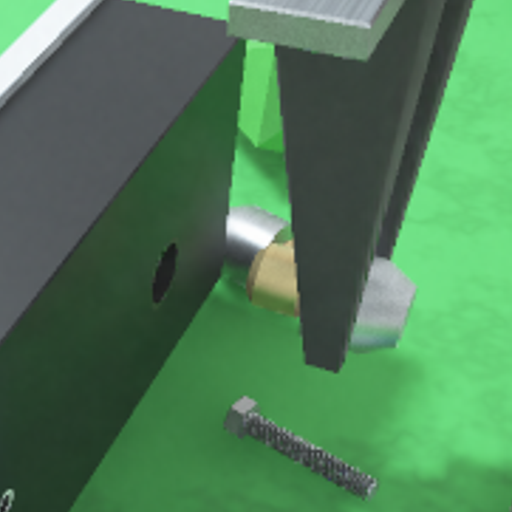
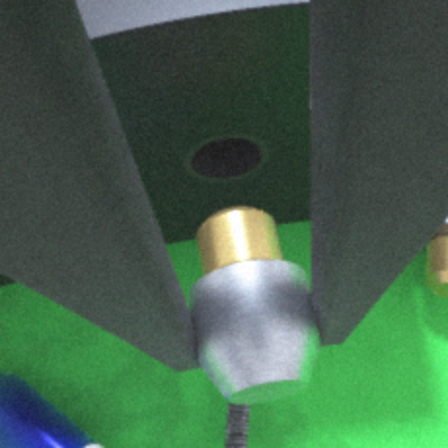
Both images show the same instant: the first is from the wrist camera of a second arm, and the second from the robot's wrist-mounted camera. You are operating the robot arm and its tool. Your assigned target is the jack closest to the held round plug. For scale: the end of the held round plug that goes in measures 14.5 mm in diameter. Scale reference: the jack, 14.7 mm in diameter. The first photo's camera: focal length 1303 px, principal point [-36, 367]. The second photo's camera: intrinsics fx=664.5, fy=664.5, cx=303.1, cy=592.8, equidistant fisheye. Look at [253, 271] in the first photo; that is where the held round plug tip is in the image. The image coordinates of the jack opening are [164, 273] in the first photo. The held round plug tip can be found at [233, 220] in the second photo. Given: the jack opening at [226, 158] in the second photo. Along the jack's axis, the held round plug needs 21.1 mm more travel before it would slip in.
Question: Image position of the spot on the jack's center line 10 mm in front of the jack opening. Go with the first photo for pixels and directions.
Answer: [205, 285]
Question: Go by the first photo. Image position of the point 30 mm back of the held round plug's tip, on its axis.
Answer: [388, 311]
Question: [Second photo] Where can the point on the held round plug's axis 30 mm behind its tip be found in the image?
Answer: [263, 370]
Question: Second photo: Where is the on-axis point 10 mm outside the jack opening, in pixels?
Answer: [233, 196]
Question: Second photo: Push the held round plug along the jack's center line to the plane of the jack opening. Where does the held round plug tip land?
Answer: [219, 134]
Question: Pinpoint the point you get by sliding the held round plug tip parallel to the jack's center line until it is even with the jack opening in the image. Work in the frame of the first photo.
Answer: [165, 245]
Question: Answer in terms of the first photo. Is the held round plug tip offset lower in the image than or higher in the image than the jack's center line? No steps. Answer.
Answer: higher
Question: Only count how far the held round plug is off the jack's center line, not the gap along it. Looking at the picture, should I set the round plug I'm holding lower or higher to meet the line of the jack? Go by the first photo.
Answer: lower
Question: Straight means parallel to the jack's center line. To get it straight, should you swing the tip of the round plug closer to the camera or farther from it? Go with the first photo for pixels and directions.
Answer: farther
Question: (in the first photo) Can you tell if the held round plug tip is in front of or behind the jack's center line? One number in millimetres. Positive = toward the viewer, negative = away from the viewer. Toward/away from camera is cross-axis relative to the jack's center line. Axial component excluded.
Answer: 6.4
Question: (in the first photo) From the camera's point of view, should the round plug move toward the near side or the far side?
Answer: Toward the far side.
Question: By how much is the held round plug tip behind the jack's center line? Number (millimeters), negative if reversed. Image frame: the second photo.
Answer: -8.9
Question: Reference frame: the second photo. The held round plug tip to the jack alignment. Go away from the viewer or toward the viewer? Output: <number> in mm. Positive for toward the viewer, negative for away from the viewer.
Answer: -8.9
